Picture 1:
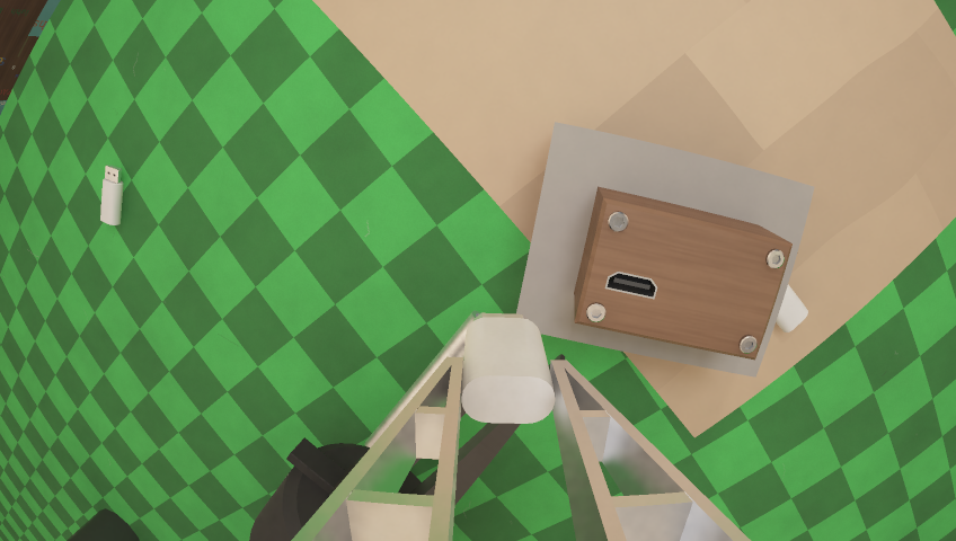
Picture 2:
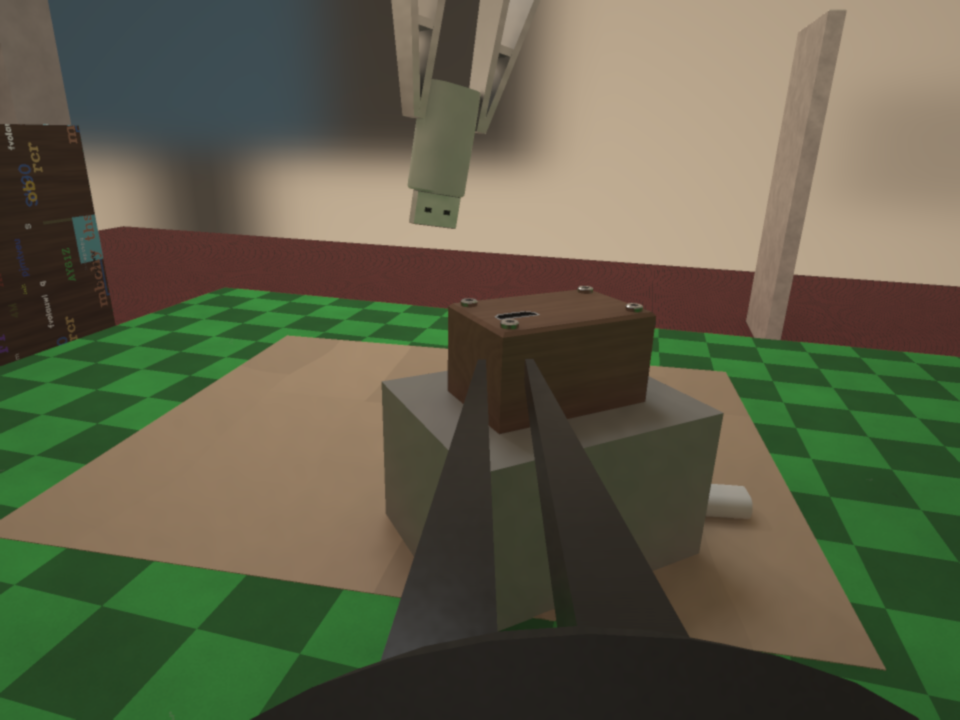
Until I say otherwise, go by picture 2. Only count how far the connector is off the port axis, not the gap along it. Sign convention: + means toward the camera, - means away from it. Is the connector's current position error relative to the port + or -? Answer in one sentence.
The error is +.

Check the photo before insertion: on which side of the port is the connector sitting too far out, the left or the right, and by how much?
The left, 26.5 mm

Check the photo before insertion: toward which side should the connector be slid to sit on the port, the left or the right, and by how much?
The right, 26.5 mm

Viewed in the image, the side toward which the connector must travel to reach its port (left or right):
Right

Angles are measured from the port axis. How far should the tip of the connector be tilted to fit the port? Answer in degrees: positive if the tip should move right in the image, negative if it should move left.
+8.5°

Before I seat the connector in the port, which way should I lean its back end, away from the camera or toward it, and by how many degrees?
Toward the camera, by 4.5 degrees.

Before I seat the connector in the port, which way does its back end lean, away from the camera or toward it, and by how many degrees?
Away from the camera, by 4.5 degrees.

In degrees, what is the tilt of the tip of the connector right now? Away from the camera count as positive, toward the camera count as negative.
-4.5°
